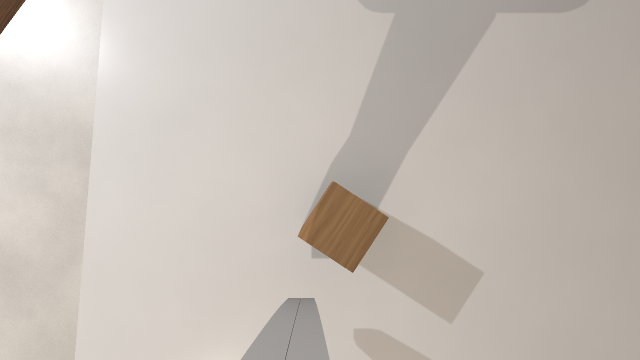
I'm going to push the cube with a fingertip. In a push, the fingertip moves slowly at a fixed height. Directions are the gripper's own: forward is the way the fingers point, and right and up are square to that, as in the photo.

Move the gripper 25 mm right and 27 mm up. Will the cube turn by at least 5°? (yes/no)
yes

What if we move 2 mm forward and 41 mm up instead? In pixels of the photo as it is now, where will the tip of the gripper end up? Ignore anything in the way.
(301, 227)

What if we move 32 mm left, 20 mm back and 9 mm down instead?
(230, 340)

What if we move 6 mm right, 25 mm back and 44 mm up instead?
(311, 230)

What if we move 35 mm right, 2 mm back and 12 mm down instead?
(365, 327)
